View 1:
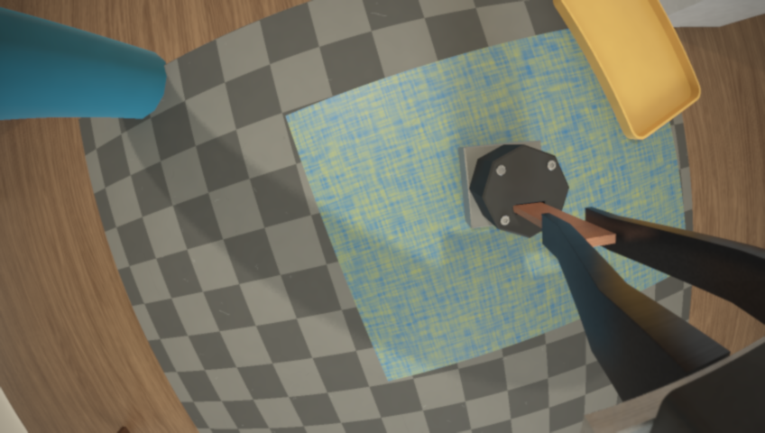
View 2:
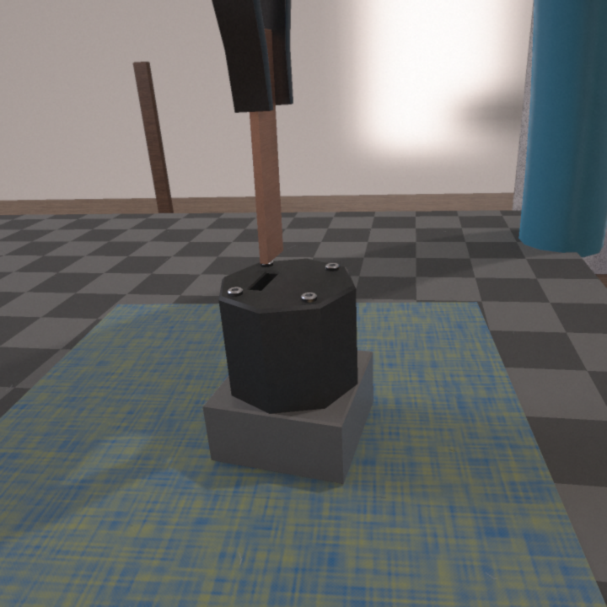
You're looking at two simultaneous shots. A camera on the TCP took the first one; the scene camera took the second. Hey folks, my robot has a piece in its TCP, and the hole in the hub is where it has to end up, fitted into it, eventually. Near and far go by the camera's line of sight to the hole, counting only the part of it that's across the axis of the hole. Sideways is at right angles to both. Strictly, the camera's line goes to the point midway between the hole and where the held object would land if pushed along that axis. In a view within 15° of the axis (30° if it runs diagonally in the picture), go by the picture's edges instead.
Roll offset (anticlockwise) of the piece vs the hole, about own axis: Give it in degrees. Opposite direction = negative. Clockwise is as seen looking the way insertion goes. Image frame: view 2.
0
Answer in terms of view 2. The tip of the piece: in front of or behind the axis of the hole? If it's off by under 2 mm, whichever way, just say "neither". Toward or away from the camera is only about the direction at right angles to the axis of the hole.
behind
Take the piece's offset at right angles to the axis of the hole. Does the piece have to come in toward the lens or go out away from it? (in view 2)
in
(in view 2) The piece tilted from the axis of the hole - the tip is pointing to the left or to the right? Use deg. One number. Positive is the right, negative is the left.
-1
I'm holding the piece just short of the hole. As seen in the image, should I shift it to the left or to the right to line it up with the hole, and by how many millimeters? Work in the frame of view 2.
To the left, 4.9 mm
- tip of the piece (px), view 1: (527, 206)
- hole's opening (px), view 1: (531, 207)
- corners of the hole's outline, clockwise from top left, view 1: (516, 204), (545, 201), (545, 209), (516, 213)
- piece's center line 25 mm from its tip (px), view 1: (540, 213)
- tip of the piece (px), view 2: (272, 257)
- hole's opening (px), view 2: (263, 280)
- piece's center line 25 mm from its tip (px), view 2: (268, 204)
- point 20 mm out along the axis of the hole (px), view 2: (259, 239)
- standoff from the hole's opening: 9.6 mm
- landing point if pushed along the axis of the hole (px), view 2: (273, 276)
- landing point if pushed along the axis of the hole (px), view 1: (522, 204)
